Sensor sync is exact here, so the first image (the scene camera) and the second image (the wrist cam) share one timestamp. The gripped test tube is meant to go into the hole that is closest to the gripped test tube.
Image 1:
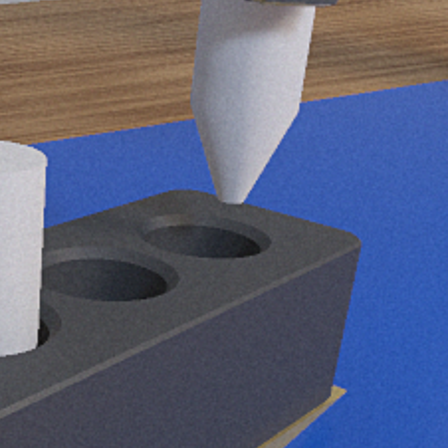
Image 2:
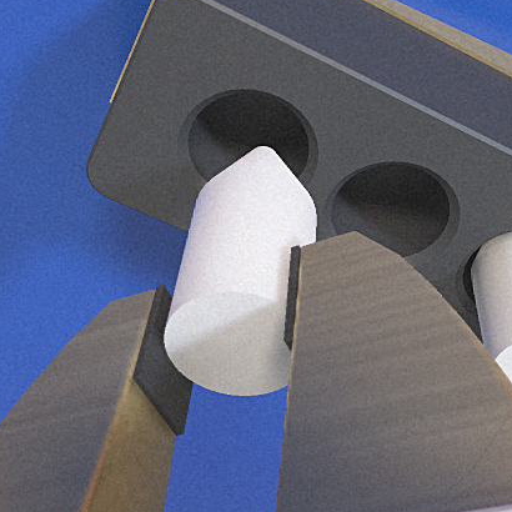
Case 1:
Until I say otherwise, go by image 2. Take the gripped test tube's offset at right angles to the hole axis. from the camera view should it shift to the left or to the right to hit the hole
to the left

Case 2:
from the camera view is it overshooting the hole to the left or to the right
to the right

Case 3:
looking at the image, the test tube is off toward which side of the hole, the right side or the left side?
the right side

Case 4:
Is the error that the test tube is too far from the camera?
No

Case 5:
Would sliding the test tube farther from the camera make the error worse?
No
